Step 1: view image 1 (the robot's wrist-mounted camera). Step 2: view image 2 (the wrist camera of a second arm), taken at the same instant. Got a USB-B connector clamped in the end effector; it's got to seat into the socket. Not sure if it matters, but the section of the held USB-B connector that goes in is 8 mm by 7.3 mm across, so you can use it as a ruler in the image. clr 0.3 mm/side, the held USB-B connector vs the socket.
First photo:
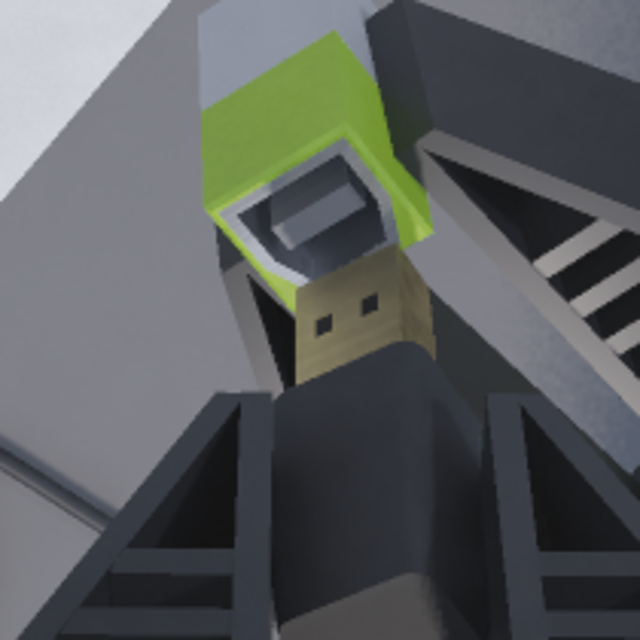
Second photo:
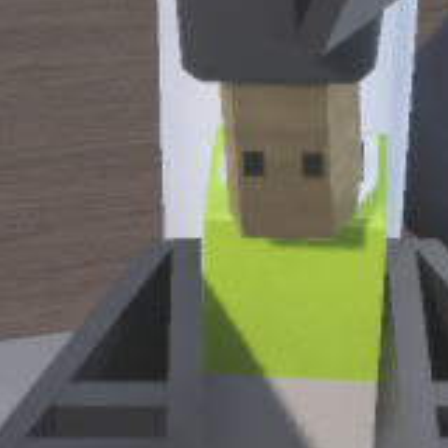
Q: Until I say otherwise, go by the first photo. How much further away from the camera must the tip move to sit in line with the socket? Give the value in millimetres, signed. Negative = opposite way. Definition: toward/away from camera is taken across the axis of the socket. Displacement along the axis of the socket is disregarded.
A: -6

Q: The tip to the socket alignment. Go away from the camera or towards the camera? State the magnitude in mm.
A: towards, 6 mm

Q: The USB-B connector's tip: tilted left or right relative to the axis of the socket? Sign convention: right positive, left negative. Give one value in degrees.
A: 3

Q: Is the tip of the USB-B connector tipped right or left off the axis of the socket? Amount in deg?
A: right, 3 degrees

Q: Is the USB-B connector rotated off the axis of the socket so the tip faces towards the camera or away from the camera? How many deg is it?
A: towards, 2 degrees

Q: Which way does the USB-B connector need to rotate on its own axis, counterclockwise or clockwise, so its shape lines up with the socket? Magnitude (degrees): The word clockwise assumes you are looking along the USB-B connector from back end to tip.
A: counterclockwise, 3 degrees

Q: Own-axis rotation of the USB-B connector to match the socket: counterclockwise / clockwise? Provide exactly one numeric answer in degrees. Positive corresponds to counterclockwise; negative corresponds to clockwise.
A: 3
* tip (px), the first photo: x=371, y=299
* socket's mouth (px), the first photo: x=319, y=223
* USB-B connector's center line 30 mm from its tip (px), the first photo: x=382, y=613
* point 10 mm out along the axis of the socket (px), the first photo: x=328, y=308
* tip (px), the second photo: x=293, y=207
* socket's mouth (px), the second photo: x=298, y=171
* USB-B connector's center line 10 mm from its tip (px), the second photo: x=286, y=71
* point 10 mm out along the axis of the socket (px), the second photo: x=303, y=38
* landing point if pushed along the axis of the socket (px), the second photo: x=293, y=228
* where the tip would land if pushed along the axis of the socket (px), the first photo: x=370, y=286

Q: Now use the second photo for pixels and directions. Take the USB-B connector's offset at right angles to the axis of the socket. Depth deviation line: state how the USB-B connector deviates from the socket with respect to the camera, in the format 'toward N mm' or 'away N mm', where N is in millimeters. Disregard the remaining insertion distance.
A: toward 6 mm

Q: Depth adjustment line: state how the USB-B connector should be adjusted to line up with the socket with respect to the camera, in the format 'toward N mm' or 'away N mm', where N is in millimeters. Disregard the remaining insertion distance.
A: away 6 mm
